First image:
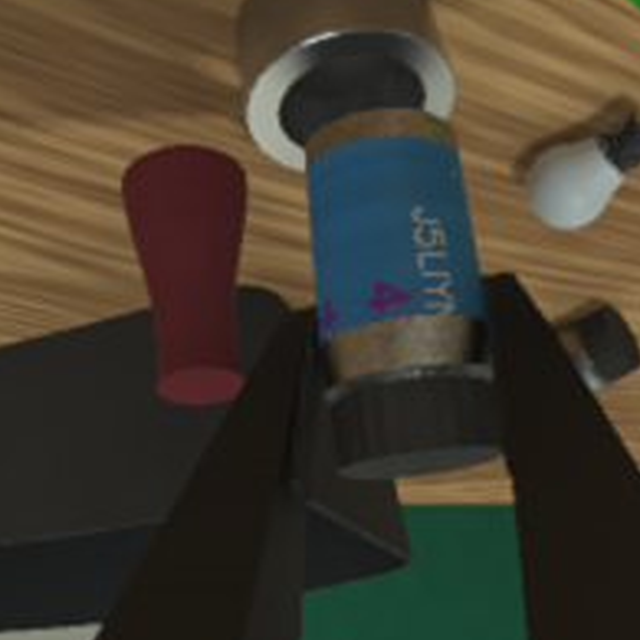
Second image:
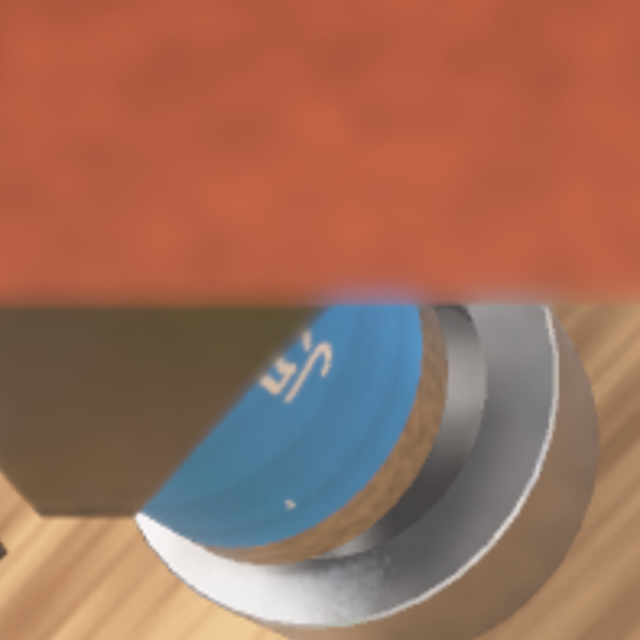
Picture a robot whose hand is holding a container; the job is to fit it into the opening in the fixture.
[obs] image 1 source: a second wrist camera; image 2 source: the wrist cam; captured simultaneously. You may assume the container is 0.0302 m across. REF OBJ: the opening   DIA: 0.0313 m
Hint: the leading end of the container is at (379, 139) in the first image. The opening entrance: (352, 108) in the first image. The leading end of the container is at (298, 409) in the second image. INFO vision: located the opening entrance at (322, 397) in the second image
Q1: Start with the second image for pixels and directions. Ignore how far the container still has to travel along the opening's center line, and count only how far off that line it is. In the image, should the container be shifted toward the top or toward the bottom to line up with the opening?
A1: Toward the top
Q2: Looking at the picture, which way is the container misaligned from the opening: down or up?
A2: Down
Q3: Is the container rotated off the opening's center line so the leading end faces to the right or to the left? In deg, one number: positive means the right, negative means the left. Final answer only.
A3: 9
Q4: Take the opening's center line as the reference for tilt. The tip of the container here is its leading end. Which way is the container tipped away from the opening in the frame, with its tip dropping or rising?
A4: dropping
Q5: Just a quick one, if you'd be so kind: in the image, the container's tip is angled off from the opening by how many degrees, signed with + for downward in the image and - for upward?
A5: +6°
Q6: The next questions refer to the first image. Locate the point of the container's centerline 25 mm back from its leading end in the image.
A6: (394, 254)
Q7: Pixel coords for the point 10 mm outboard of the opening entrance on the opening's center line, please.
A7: (361, 144)
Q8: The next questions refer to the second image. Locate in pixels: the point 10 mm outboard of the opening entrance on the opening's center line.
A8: (292, 370)
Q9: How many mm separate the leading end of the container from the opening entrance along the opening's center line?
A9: 10.4 mm
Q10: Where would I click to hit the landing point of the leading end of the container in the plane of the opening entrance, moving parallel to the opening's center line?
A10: (329, 436)
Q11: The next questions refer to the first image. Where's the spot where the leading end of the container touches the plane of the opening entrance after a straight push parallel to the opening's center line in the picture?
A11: (369, 101)
